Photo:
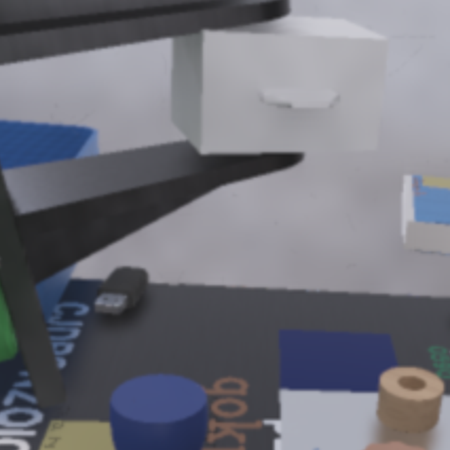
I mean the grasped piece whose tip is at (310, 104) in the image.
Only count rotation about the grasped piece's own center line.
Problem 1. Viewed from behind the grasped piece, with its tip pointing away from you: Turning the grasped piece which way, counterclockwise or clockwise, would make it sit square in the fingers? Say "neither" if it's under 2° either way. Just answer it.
Clockwise
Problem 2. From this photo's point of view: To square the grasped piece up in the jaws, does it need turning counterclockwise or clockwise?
Counterclockwise
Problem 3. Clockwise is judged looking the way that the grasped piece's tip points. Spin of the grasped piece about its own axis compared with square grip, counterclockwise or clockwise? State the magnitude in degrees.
Counterclockwise, 10°
